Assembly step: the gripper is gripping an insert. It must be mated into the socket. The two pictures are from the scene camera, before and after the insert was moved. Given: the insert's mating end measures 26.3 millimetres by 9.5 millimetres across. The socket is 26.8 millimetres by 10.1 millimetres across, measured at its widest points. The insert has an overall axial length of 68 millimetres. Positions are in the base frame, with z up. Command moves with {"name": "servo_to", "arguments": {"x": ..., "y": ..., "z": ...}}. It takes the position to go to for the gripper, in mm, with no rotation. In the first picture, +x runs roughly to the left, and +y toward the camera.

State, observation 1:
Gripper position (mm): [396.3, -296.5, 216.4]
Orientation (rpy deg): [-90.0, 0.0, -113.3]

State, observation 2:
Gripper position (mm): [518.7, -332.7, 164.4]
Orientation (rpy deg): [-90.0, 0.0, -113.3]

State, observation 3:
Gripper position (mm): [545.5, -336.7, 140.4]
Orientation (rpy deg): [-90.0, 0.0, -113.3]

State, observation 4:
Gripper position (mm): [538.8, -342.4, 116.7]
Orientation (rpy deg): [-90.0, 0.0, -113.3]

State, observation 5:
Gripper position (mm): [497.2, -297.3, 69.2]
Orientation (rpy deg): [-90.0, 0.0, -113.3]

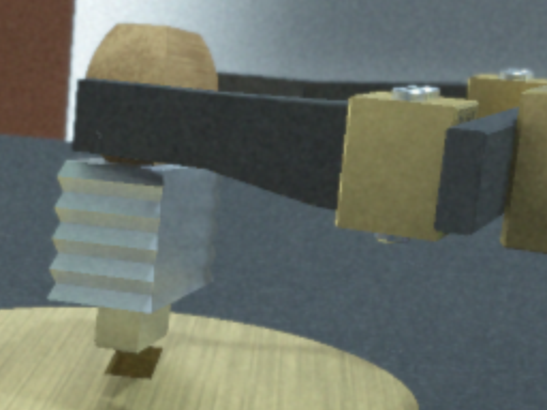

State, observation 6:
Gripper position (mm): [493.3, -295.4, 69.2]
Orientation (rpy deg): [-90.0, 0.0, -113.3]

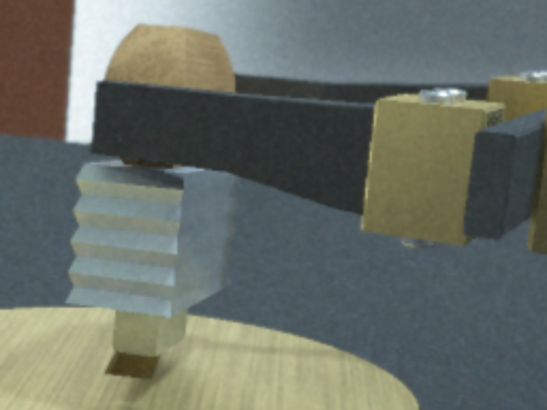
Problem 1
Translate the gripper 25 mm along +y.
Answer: {"name": "servo_to", "arguments": {"x": 493.3, "y": -270.4, "z": 69.2}}
